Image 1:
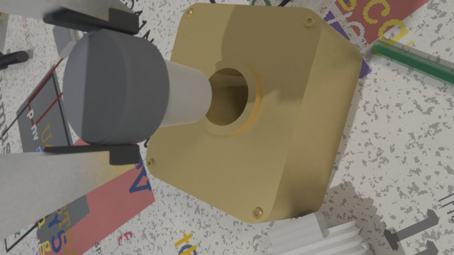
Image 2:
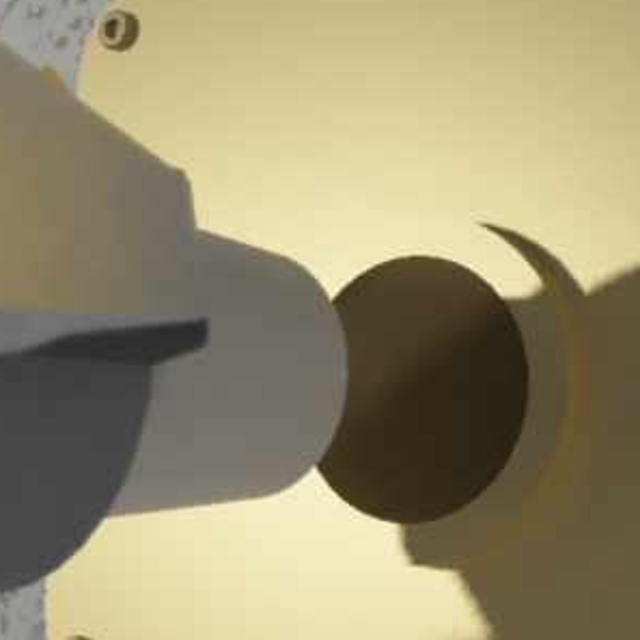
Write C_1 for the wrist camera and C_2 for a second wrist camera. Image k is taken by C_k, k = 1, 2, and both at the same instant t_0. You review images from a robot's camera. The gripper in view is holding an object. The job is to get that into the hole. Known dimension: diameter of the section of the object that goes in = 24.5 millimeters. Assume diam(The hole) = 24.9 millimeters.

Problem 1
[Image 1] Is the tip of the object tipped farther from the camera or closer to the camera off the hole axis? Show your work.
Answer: Tip at (190, 96)
30 mm back along its center line: (126, 90)
If it were straight, that would be at (126, 79)
The difference has a component of 2.4 px closer to the camera
At about 1.92 px/mm, that's 2.4 / 1.92 = 1.2 mm
Its tail end leans asin(1.2 / 30) = 2° that way, so its tip points farther from the camera
=> Farther
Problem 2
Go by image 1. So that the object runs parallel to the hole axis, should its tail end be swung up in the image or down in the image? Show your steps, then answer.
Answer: Tip at (190, 96)
30 mm back along its center line: (126, 90)
If it were straight, that would be at (126, 79)
The difference has a component of 10.7 px down in the image
At about 3.14 px/mm, that's 10.7 / 3.14 = 3.4 mm
Its tail end leans asin(3.4 / 30) = 7° that way, so its tip points up in the image
=> Up
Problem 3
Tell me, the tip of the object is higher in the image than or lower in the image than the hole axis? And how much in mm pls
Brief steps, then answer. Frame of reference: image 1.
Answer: Tip at (190, 96), hole at (223, 96)
Gap along the axis ≈ 20.0 mm
Pushed straight in, it lands at (223, 104)
Its miss has a component of 7.9 px down in the image
Scale that way ≈ 2.37 px/mm
Offset = 7.9 / 2.37 = 3.3 mm
=> 3.3 mm lower
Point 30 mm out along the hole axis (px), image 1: (172, 81)
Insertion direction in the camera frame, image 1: [0.61, 0.12, 0.79]
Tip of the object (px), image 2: (252, 375)
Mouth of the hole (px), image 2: (408, 389)
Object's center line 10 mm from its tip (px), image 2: (166, 367)
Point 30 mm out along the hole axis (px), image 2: (211, 353)
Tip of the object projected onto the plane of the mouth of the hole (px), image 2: (377, 396)
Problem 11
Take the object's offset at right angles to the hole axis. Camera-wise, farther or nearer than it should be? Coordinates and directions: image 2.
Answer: Farther
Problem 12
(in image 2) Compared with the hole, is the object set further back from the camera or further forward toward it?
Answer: Further back
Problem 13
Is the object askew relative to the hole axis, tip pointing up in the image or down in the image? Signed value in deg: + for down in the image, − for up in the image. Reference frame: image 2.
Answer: -3
